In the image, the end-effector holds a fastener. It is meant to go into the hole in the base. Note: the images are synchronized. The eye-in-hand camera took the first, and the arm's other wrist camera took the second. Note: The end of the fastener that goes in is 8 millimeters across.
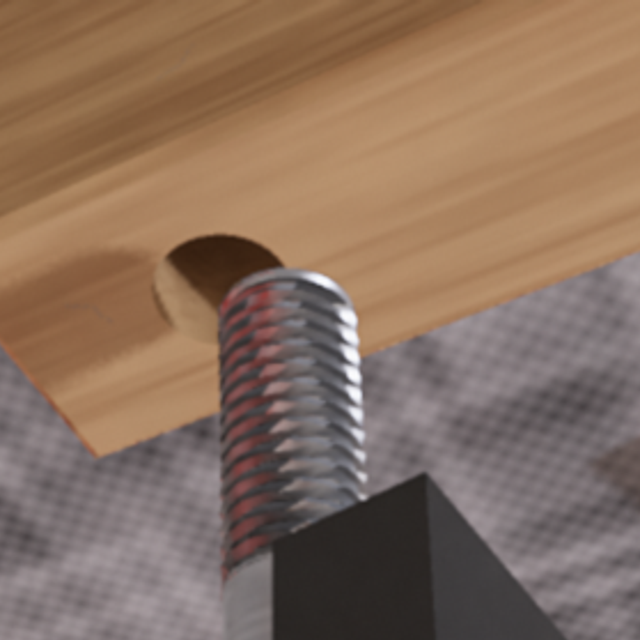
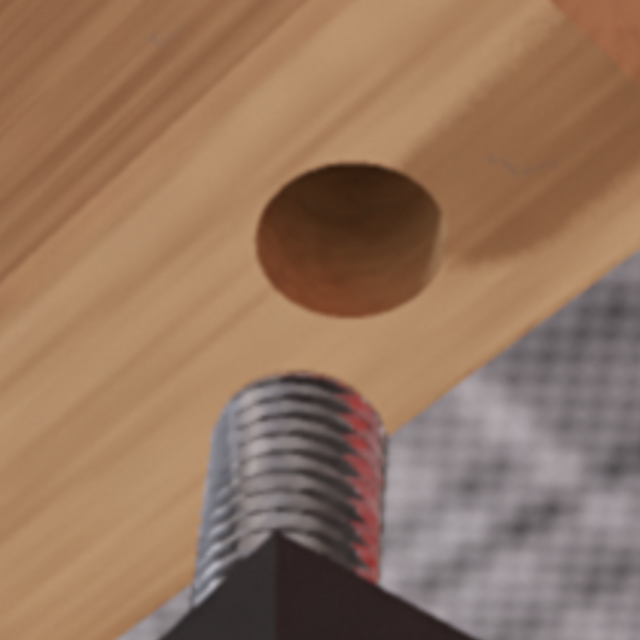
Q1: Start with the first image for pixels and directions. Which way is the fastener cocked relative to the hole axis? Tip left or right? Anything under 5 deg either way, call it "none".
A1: none
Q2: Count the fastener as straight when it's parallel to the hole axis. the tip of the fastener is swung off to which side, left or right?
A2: left
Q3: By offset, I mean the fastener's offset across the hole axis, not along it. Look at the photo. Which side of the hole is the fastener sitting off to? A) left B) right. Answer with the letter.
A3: B
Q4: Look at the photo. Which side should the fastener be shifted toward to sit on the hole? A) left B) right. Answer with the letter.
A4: A
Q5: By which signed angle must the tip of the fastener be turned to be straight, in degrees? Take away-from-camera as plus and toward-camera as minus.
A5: +7.2°
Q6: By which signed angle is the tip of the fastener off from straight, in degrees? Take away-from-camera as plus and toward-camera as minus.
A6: -7.2°
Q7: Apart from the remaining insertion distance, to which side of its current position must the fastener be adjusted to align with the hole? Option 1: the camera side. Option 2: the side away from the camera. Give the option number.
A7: 2
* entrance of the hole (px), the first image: (222, 291)
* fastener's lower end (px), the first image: (286, 313)
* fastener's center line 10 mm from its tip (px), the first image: (292, 458)
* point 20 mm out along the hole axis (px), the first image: (217, 542)
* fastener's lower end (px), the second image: (300, 440)
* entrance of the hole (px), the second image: (351, 242)
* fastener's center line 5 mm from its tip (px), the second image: (293, 511)
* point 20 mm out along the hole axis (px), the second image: (359, 574)
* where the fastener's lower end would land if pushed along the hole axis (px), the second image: (299, 336)
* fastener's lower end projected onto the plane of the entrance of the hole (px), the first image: (286, 233)
